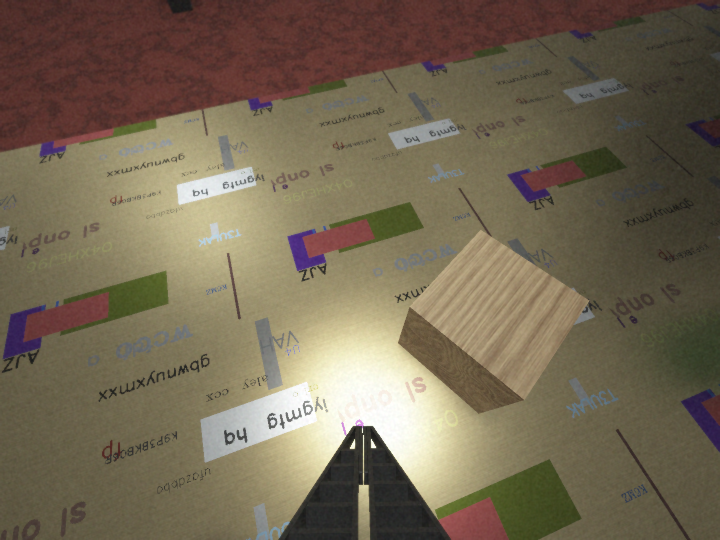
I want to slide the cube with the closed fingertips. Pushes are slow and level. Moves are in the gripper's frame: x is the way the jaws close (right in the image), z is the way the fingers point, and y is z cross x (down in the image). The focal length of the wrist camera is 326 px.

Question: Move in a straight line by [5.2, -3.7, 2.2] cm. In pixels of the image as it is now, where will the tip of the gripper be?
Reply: [469, 330]

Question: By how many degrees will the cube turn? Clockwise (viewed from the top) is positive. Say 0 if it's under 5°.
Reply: 0
